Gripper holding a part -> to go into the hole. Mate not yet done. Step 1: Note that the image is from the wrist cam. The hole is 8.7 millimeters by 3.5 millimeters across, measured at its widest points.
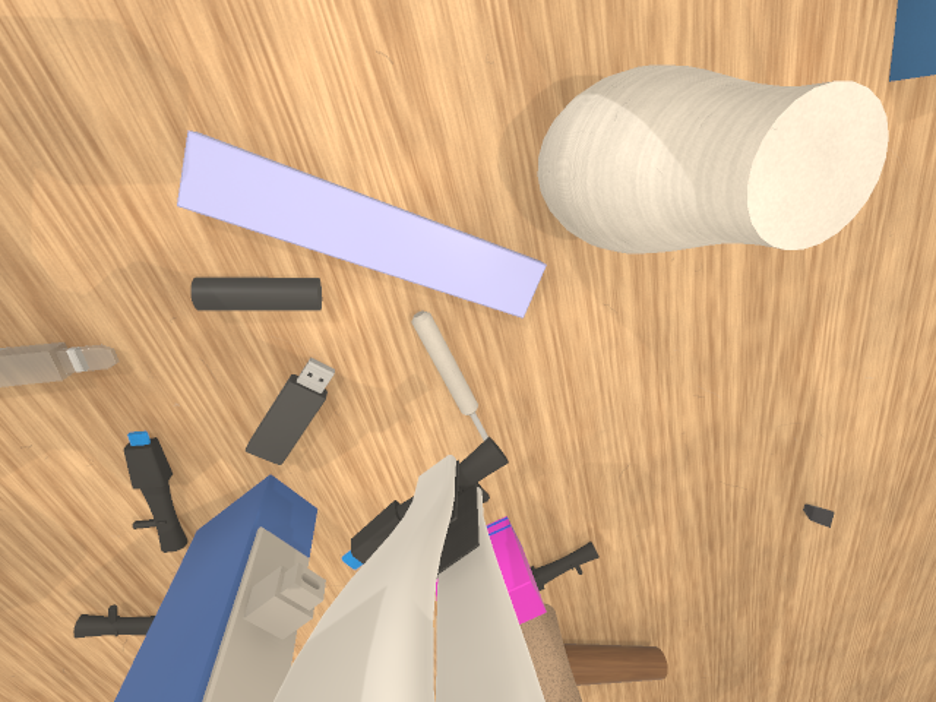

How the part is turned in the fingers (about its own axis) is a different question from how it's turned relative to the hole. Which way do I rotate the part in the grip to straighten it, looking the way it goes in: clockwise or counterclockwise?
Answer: clockwise
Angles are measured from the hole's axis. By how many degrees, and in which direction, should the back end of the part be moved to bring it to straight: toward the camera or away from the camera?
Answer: 3.9°, toward the camera
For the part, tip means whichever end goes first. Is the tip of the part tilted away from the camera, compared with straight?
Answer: No
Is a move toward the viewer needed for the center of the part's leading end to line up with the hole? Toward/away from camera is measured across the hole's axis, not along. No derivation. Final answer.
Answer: no
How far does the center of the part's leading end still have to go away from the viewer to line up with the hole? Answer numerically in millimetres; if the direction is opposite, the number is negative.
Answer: 3.3
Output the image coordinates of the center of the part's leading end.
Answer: (348, 563)
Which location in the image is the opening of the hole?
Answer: (311, 581)
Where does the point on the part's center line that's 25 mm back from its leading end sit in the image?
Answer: (405, 520)
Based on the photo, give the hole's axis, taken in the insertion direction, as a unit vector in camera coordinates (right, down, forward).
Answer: [-0.79, 0.60, 0.10]
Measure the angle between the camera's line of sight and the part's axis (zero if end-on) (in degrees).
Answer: 61.6
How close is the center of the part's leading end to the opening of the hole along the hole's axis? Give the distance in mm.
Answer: 18.2 mm
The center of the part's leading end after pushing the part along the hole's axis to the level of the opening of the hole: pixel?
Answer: (309, 591)
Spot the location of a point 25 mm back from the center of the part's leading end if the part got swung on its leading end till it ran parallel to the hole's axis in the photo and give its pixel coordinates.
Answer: (404, 523)
